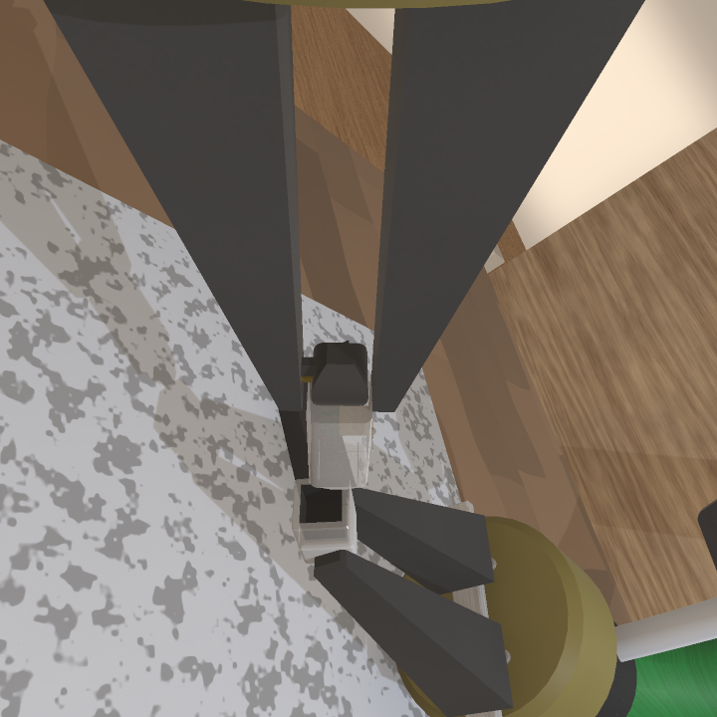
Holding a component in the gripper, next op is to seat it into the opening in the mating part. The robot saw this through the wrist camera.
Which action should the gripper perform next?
Swing the component's rear end 7.3° left, pivoting on its leading end. Move the component 5.8 mm left and 3.2 mm to the near side. Then guide it straight in.
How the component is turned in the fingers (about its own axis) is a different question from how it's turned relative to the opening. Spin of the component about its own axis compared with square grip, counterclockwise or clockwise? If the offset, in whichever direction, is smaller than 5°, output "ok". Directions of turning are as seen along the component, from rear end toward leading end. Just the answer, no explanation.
ok
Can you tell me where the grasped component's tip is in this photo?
(338, 481)
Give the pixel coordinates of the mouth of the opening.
(321, 502)
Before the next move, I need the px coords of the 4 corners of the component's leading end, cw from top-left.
(329, 474), (346, 474), (346, 489), (329, 489)
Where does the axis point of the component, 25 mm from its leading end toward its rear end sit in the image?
(339, 426)
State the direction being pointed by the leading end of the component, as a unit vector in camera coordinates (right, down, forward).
[-0.03, 0.67, 0.74]
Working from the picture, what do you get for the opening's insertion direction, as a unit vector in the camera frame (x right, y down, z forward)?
[0.08, 0.63, 0.77]
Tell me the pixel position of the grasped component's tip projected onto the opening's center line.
(319, 498)
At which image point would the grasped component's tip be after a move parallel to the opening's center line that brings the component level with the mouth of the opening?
(339, 486)
